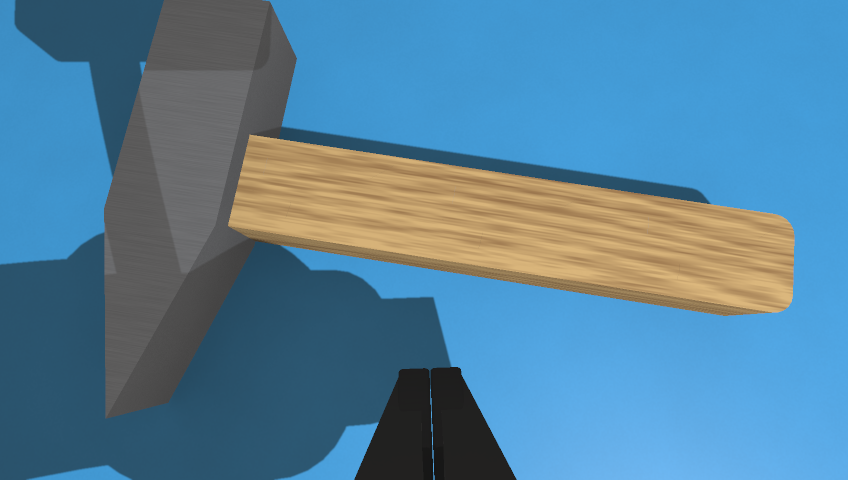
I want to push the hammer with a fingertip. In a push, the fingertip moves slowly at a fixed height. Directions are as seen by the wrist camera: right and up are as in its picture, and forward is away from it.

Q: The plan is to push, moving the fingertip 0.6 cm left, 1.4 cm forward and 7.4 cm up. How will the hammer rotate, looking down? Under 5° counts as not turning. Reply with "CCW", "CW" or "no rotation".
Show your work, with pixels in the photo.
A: The push goes from (430, 388) to (410, 128).
In the photo, it goes mostly up.
The center of mass is at (226, 171). Projected to the push's height, it's at (219, 166).
The push's line passes right of the center of mass.
Pushing up, right of the center of mass, turns it counterclockwise.
Answer: CCW

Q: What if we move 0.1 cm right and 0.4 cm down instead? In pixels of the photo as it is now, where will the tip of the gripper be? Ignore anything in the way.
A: (433, 404)
